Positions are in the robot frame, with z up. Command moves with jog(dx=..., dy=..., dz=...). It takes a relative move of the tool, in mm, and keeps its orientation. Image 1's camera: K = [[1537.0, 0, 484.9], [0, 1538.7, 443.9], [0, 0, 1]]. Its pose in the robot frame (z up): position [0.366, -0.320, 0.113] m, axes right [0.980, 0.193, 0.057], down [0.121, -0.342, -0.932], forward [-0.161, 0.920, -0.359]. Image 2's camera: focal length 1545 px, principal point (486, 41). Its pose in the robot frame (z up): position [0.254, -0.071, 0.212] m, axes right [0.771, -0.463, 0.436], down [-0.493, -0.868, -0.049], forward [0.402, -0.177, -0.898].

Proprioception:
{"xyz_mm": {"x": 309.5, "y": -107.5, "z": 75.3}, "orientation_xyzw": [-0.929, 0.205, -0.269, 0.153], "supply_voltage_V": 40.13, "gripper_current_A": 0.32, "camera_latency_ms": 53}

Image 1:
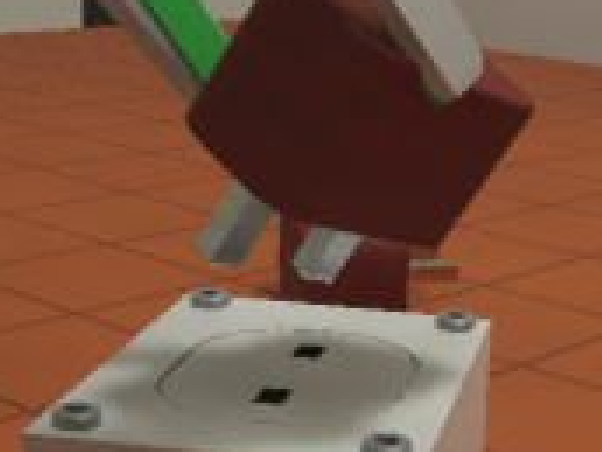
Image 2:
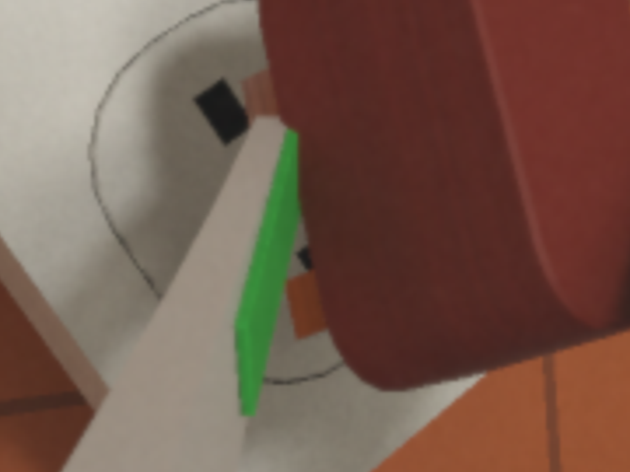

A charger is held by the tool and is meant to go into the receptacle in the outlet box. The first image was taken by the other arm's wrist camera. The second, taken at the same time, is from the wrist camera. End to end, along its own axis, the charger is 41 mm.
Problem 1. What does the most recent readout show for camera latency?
53 ms
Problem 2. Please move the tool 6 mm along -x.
jog(dx=-6.0, dy=0.0, dz=0.0)
